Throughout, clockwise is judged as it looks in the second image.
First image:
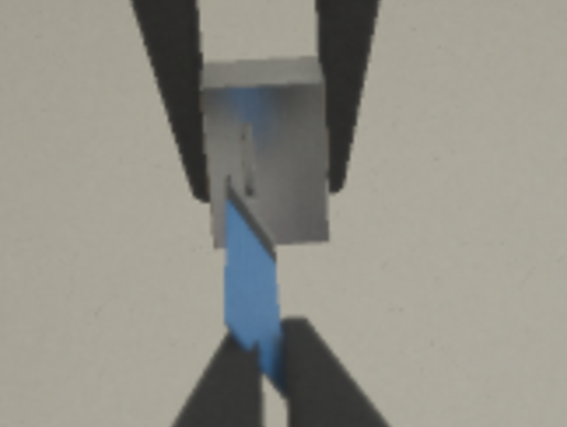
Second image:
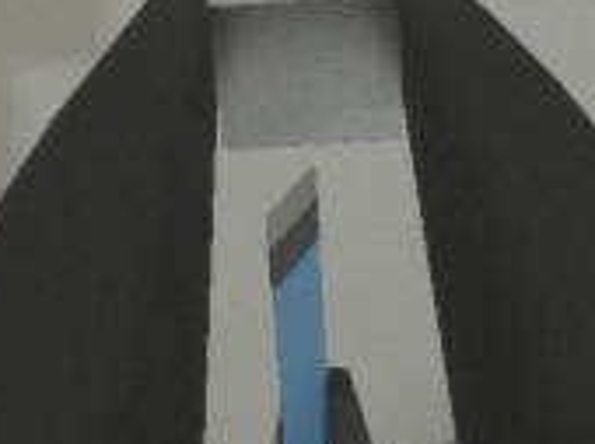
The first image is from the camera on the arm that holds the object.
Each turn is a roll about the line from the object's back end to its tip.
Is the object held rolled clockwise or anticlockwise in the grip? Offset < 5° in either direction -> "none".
clockwise
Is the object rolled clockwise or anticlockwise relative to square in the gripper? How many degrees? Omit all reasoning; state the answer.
31° clockwise
